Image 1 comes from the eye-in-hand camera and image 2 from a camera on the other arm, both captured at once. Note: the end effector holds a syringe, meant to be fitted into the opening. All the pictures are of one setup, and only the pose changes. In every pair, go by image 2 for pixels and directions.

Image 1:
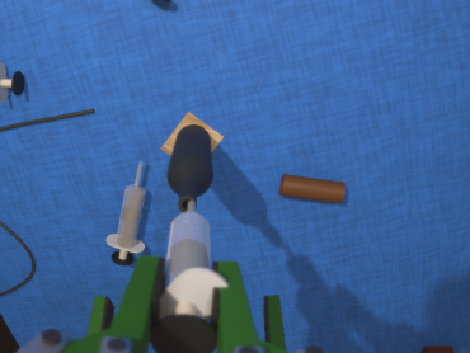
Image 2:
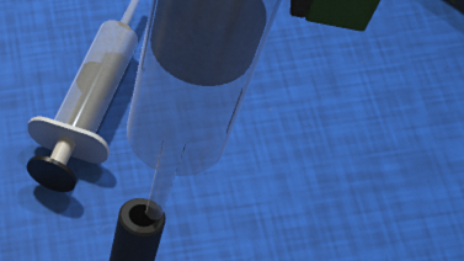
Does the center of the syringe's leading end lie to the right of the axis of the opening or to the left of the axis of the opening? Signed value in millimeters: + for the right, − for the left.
2
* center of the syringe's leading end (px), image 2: (154, 212)
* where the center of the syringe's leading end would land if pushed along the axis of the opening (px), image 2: (153, 213)
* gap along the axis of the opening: 0 mm

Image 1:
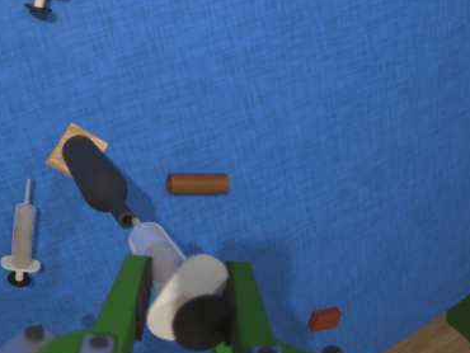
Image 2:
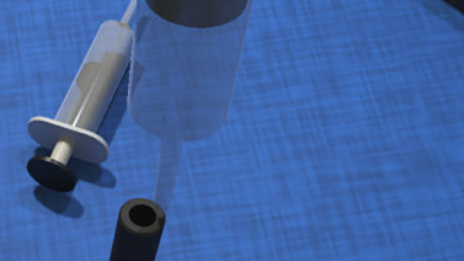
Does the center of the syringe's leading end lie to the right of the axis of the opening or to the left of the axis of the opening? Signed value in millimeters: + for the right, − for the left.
3
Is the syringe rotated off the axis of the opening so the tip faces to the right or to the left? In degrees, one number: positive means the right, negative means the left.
4
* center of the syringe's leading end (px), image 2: (162, 205)
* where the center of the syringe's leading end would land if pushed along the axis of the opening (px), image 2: (159, 214)
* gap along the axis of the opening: 3 mm
